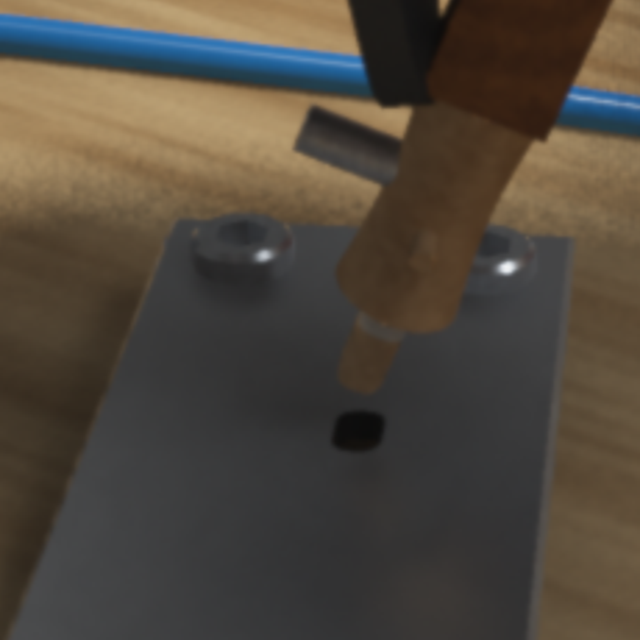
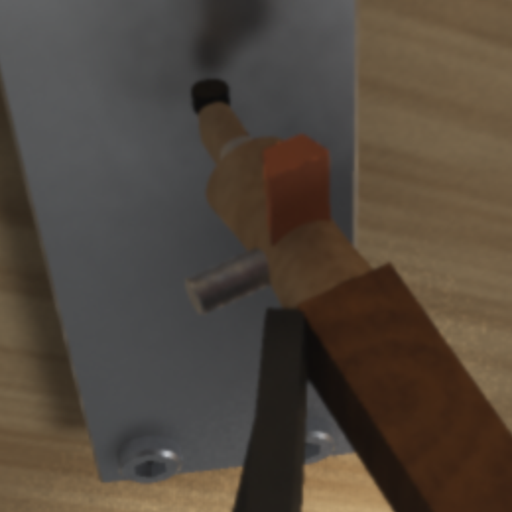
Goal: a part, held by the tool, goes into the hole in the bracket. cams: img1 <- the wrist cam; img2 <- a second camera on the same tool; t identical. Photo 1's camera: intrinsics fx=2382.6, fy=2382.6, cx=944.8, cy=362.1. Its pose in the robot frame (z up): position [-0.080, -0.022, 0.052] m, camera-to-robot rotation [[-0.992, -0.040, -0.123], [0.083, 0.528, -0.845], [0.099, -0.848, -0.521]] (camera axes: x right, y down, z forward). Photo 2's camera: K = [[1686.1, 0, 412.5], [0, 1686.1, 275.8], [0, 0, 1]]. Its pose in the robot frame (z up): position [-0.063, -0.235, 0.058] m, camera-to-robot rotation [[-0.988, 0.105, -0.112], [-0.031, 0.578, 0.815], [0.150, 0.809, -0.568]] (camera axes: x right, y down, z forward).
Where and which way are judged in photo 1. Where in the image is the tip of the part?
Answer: [358, 375]

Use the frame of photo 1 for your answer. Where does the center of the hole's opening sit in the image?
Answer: [358, 431]

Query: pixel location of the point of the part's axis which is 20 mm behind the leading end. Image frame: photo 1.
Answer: [488, 88]

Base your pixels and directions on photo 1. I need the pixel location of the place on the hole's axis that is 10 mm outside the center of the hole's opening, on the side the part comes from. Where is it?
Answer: [353, 281]

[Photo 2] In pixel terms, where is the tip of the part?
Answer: [212, 120]

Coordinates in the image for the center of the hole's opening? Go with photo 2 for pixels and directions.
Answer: [210, 98]

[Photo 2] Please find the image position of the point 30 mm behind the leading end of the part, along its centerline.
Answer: [419, 426]

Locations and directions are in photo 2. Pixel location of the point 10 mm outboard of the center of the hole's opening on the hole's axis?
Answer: [222, 202]

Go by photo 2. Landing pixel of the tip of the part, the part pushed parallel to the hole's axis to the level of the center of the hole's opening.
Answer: [209, 88]

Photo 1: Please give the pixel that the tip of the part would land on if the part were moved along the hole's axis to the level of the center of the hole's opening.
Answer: [360, 420]

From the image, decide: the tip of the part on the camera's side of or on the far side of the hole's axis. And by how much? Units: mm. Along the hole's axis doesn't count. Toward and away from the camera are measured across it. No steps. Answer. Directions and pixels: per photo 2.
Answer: camera's side, 1.1 mm

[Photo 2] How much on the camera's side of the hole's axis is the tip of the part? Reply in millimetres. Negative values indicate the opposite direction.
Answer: +1.1

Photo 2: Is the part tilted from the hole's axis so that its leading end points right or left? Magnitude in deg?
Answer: left, 21.7°

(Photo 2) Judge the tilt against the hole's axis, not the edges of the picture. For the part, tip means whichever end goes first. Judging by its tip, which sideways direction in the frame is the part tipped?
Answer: Left

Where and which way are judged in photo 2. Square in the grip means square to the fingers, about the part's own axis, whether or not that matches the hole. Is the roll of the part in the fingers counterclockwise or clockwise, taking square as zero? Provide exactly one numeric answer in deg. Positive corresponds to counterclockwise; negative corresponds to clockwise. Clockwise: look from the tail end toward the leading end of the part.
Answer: +0.2

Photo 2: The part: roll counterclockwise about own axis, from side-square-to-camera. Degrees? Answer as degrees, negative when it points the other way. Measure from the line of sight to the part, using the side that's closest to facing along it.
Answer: -18.2

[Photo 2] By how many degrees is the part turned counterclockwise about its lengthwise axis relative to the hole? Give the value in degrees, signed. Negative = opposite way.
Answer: 0.0

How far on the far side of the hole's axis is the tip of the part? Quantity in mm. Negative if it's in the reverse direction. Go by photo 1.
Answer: +1.1

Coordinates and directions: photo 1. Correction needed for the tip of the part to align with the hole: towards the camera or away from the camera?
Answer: towards

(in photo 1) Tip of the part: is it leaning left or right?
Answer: Left.
